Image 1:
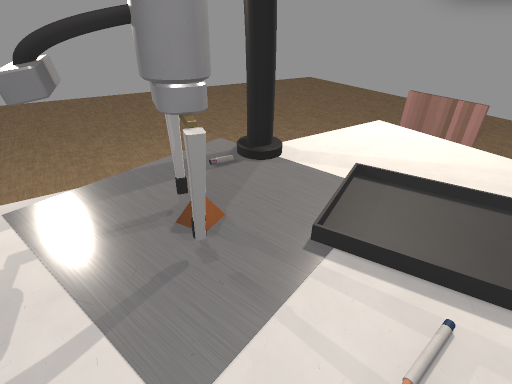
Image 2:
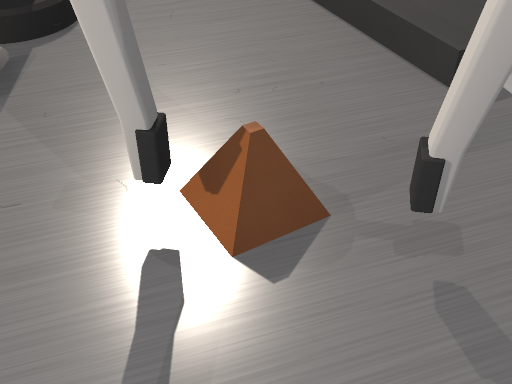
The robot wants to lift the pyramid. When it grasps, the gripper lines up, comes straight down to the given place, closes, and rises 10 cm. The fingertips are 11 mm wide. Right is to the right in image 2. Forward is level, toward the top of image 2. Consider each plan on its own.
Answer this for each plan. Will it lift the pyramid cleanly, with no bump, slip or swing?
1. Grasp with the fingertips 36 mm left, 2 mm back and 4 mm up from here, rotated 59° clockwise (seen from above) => No
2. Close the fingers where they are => No
